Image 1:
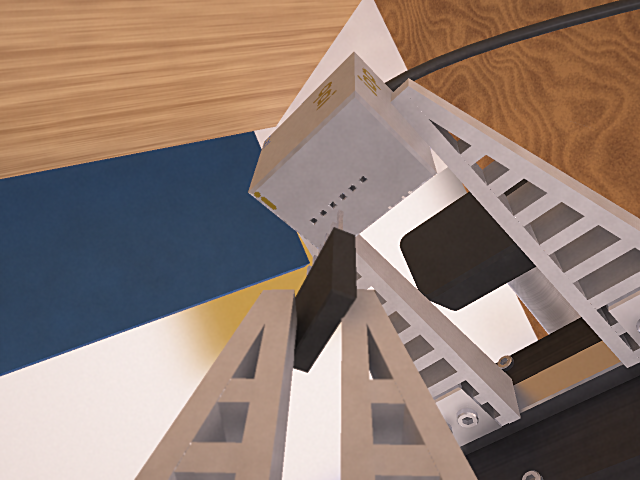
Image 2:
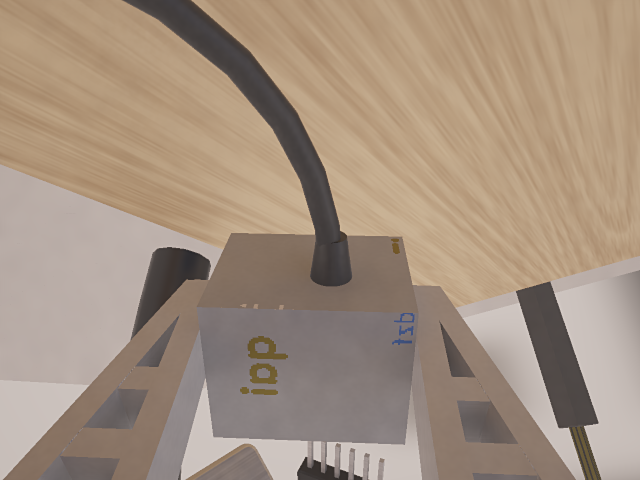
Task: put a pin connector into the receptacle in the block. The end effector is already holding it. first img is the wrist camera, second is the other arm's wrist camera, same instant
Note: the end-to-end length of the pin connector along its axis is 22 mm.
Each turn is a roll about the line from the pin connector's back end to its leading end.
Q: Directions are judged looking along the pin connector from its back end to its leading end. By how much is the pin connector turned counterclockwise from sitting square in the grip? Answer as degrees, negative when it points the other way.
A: -25.6
